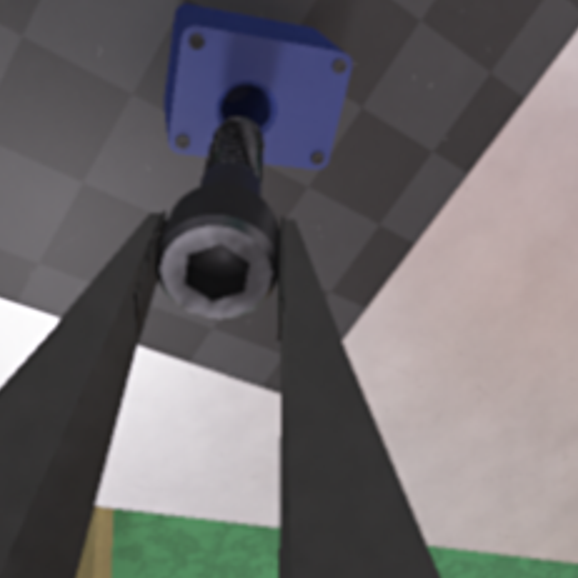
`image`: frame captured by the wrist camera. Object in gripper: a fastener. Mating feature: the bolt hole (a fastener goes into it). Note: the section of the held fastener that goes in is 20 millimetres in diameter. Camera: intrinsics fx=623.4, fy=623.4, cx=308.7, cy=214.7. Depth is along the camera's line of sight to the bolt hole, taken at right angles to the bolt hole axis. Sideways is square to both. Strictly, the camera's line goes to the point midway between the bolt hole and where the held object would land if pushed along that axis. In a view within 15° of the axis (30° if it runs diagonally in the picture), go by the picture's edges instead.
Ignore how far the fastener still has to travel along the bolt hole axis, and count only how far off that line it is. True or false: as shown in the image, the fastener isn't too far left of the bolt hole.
False
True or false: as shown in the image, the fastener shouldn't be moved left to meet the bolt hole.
True
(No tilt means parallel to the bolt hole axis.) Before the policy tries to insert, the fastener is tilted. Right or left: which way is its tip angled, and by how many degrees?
Right, 11 degrees
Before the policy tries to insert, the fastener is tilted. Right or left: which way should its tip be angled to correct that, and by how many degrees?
Left, 11 degrees
